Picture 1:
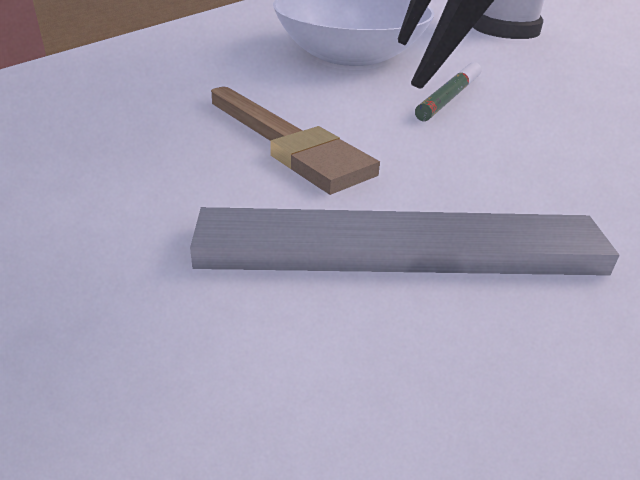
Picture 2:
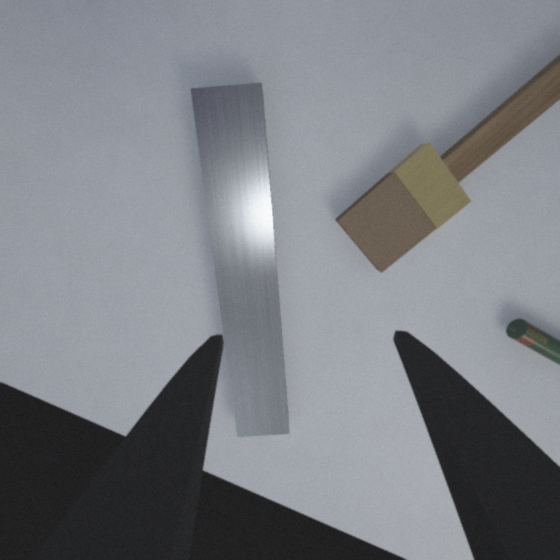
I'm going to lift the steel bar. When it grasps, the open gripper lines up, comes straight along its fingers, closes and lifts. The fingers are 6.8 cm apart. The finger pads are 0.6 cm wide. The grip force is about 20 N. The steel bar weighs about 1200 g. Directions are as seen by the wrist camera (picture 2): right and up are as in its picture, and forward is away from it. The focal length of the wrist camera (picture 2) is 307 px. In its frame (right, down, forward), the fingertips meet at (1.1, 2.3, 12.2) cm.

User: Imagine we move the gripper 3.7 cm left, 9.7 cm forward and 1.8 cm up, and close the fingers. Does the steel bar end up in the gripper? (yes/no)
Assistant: yes

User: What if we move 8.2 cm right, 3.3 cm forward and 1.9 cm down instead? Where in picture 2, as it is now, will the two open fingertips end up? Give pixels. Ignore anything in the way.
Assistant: (396, 363) and (531, 360)

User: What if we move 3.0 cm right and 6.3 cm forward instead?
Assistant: (292, 318) and (405, 316)
